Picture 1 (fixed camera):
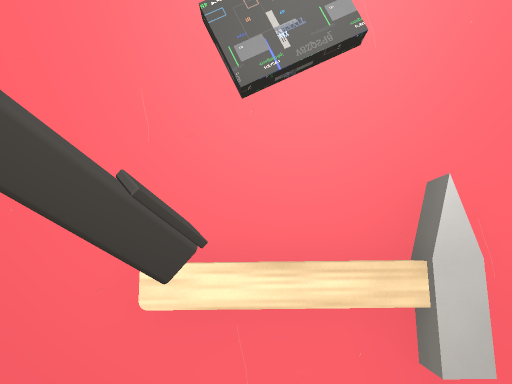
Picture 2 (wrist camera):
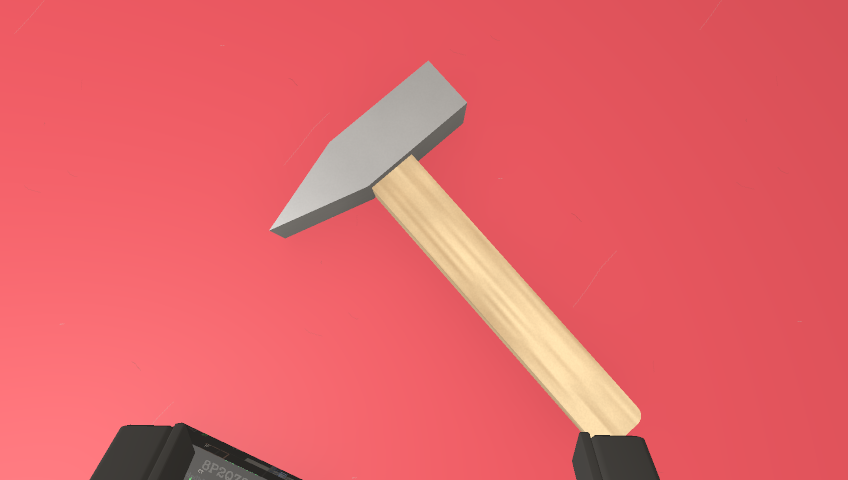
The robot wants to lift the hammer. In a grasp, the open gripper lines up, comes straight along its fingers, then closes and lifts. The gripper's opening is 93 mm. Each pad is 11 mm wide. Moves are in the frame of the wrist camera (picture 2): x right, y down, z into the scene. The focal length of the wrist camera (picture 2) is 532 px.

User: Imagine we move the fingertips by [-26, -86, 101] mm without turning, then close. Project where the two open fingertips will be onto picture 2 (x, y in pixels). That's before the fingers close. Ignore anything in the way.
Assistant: [234, 151] and [449, 155]

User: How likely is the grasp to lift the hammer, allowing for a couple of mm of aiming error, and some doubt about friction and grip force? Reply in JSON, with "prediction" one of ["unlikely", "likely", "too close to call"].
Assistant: {"prediction": "unlikely"}
